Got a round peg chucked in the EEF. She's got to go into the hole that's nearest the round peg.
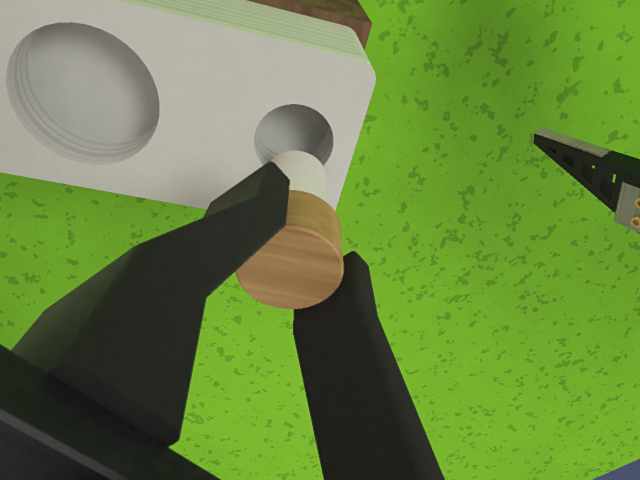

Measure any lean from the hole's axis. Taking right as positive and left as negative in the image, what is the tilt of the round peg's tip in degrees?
4°
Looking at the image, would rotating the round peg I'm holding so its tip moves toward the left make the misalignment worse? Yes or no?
No
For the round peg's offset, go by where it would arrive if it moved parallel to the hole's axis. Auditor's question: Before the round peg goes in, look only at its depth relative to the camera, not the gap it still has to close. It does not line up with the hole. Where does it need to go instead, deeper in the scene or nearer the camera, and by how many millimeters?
Nearer the camera, 10 mm
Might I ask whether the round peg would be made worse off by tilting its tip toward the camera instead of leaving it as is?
Yes
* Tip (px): (295, 177)
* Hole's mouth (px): (293, 142)
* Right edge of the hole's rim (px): (333, 140)
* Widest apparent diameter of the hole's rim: 80 px
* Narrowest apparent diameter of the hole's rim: 74 px
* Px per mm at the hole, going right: 3.6
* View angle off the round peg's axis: 31°
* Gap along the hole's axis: 1 mm
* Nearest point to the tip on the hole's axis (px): (294, 144)
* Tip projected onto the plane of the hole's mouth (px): (295, 175)
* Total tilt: 5°
